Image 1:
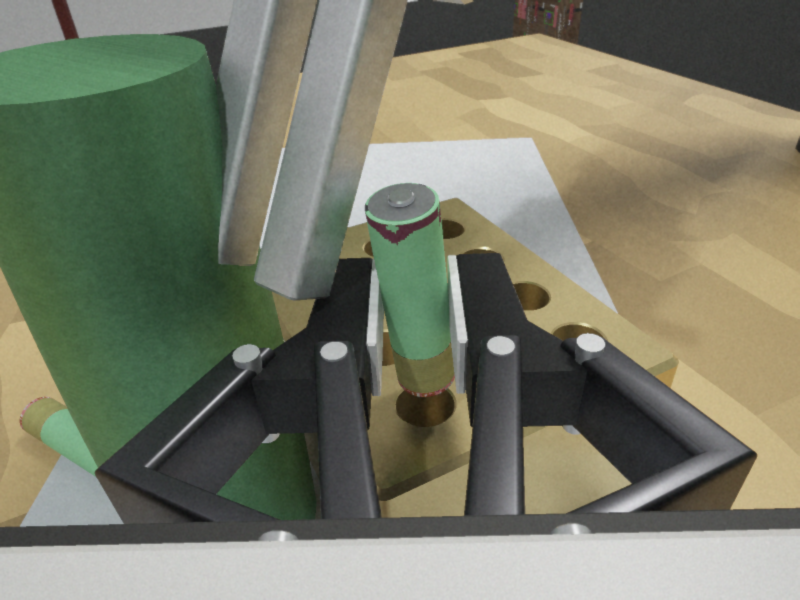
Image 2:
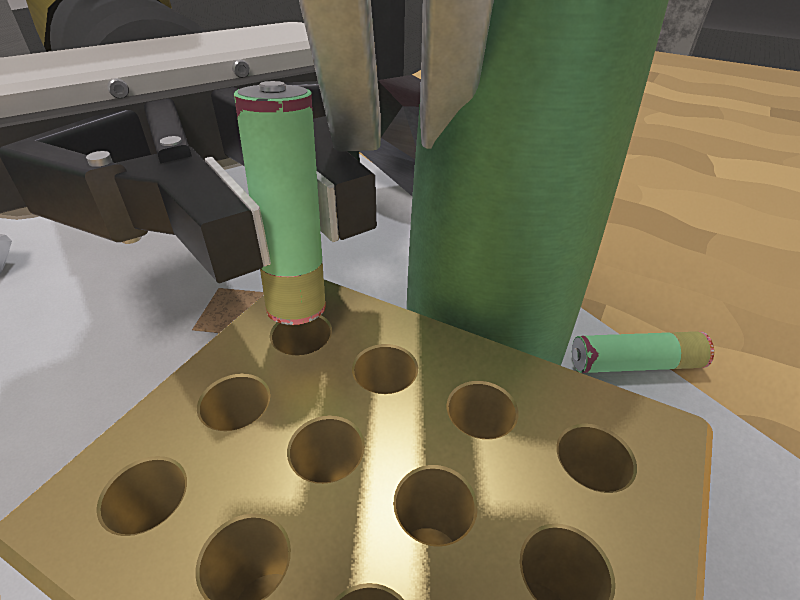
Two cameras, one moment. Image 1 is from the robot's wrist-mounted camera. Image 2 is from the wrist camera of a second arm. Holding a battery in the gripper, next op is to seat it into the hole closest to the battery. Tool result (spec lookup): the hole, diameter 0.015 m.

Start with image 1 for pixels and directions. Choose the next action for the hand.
Tilt the battery's upper end 5 deg right and 6 deg away from the camera, pivoting on its tip. Shift the battery 0.7 mm toward the camera. Then slide it straight in.
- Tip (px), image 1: (426, 374)
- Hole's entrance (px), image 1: (425, 403)
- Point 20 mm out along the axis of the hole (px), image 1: (423, 342)
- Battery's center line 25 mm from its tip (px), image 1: (415, 299)
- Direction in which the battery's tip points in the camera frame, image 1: [0.12, 0.74, 0.66]
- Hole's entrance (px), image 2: (301, 332)
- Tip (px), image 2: (296, 308)
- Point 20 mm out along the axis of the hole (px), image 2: (291, 271)
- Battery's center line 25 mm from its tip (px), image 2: (286, 213)
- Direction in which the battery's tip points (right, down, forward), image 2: [-0.03, 0.83, 0.55]
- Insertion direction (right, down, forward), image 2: [-0.02, 0.76, 0.65]
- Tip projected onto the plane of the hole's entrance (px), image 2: (300, 335)
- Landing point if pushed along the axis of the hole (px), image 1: (426, 400)
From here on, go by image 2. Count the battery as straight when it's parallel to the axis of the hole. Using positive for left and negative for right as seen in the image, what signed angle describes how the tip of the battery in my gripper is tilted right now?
3°
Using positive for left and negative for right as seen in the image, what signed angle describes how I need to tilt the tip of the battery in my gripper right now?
-3°
